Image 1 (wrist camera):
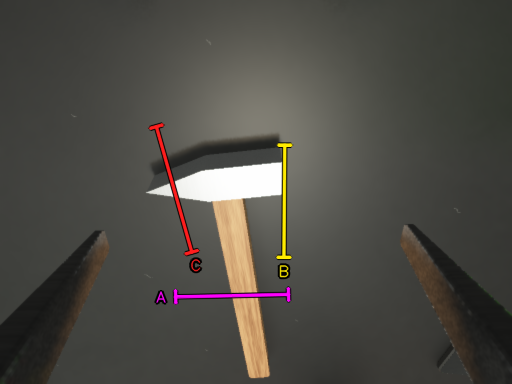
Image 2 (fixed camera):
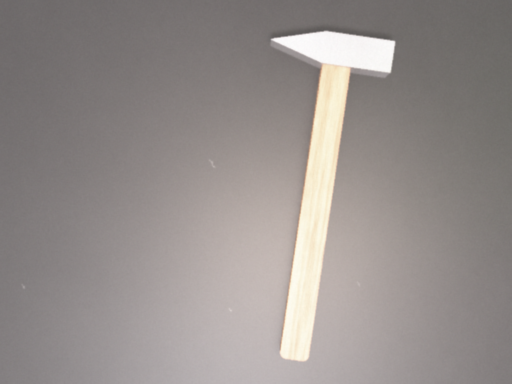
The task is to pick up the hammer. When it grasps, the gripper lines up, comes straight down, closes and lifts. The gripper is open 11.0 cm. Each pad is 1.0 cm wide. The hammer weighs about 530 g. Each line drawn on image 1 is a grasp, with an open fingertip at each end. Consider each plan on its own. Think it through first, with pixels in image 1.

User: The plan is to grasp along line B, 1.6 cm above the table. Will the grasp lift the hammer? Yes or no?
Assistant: Open fingertips: [284, 145] and [283, 257]
Way in: clear.
The fingers overlap it by 1.0 cm from their tips.
They meet a corner or a slope.
That's too steep for friction to hold.
Answer: No

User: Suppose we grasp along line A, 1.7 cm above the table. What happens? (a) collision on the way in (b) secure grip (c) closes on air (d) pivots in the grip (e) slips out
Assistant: Open fingertips: [175, 296] and [288, 294]
Way in: clear.
The fingers overlap it by 0.3 cm from their tips.
Width at the pads: 2.3 cm
Once gripped, the pads press on it head-on.
Weight: about 530 g
Center of mass: [231, 196], 11.2 cm horizontally from the middle of where it's gripped
That's more twist than the pads can resist.
Answer: d
